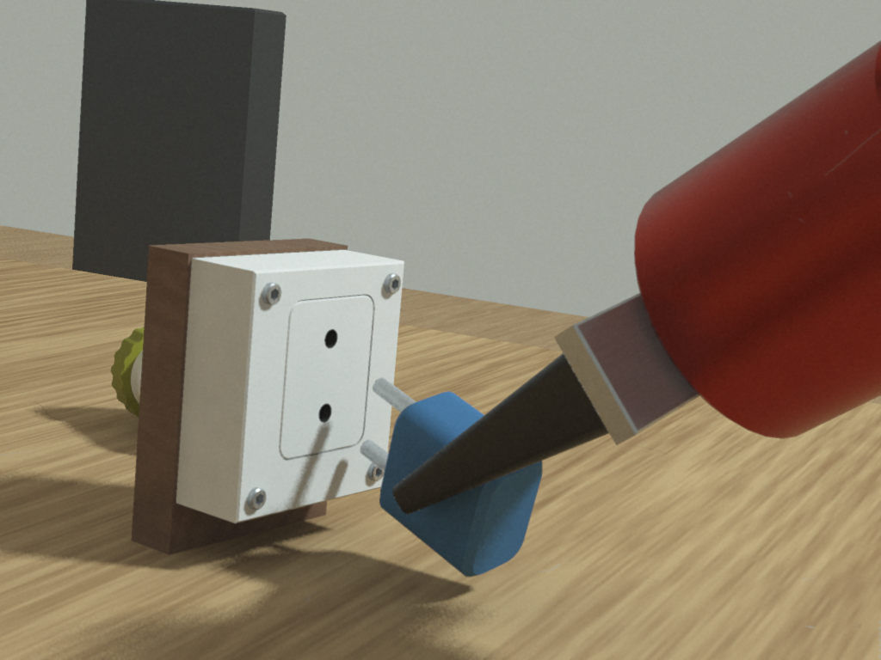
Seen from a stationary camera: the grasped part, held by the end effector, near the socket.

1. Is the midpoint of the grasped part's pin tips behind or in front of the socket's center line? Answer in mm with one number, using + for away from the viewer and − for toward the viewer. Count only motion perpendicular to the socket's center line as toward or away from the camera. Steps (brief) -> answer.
Tip at (371, 415), socket at (328, 376)
Gap along the axis ≈ 7.0 mm
Pushed straight in, it lands at (350, 409)
Its miss has a component of 30.2 px away from the viewer
Scale that way ≈ 2.51 px/mm
Offset = 30.2 / 2.51 = 12.0 mm
Answer: 12.0

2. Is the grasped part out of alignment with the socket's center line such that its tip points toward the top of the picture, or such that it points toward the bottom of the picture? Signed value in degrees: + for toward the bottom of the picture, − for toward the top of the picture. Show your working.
Tip at (371, 415)
30 mm back along its center line: (452, 477)
If it were straight, that would be at (465, 440)
The difference has a component of 39.6 px toward the bottom of the picture
At about 4.14 px/mm, that's 39.6 / 4.14 = 9.6 mm
Its back end leans asin(9.6 / 30) = 19° that way, so its tip points toward the top of the picture
Answer: -19

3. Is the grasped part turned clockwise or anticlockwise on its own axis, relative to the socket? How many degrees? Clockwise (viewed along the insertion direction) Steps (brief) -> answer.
Across its tip, its midline runs from (363, 452) to (379, 377)
Matched to the socket, that would run from (357, 454) to (385, 375)
So it's rolled about 11° anticlockwise
Answer: 11° anticlockwise

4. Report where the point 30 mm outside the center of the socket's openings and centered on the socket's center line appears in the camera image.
(421, 399)
